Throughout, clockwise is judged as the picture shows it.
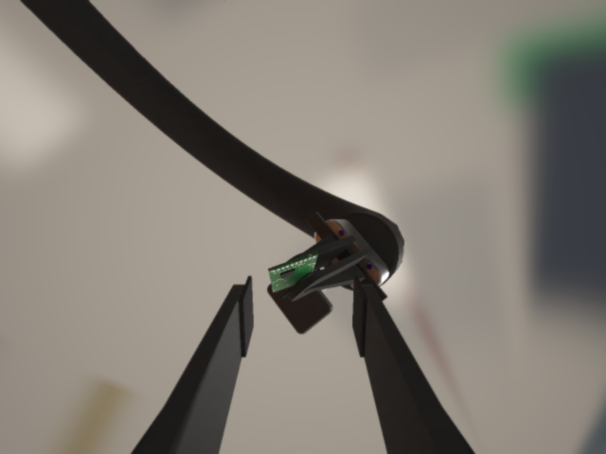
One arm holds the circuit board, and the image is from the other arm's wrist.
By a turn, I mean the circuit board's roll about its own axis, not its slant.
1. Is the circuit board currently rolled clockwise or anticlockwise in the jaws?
Clockwise
